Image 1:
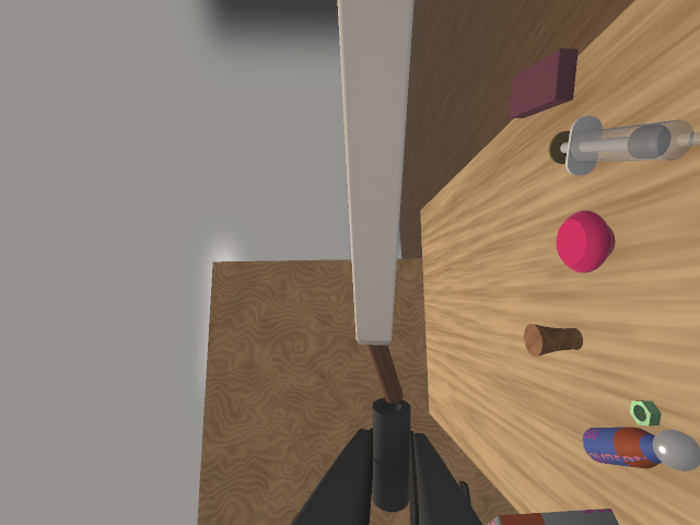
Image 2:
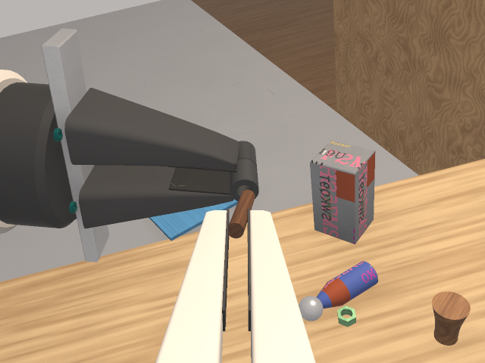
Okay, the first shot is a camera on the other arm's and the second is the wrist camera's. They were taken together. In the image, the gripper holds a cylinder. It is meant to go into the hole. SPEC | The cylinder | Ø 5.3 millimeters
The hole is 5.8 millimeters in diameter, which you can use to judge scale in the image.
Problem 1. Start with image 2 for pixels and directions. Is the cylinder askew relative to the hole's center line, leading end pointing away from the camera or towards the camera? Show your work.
Leading end at (248, 196)
30 mm back along its center line: (235, 229)
If it were straight, that would be at (251, 253)
The difference has a component of 20.4 px towards the camera
At about 2.31 px/mm, that's 20.4 / 2.31 = 8.8 mm
Its rear end leans asin(8.8 / 30) = 17° that way, so its leading end points away from the camera
So: away
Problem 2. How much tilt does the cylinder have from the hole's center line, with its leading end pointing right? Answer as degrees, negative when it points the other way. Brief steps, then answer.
Leading end at (248, 196)
30 mm back along its center line: (235, 229)
If it were straight, that would be at (251, 253)
The difference has a component of 13.9 px left
At about 3.14 px/mm, that's 13.9 / 3.14 = 4.4 mm
Its rear end leans asin(4.4 / 30) = 8° that way, so its leading end points right
So: 8
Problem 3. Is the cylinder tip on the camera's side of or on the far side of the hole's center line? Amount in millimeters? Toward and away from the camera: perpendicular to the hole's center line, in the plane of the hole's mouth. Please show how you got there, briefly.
Image 2: leading end at (248, 196), hole at (244, 191)
Image 1: leading end at (394, 396), hole at (391, 406)
Let g be the gap along the axis, d the offset away from image 2's camera, and s the offset to the right in image 2
s ≈ 1.2 mm
In image 2 it looks 2.0 mm out along the axis: 0.6 g + 0.8 d = 2.0
In image 1 it looks 2.5 mm out along the axis: 0.89 g + 0.04 d + 0.45 s = 2.5
Solving: g = 2.2 mm, d = 0.9 mm
So: 0.9 mm to the far side
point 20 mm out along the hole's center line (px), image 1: (392, 337)
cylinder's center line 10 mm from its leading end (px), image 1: (384, 367)
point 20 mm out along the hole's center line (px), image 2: (246, 226)
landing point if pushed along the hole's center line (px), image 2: (247, 193)
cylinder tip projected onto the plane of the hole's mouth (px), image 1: (394, 404)
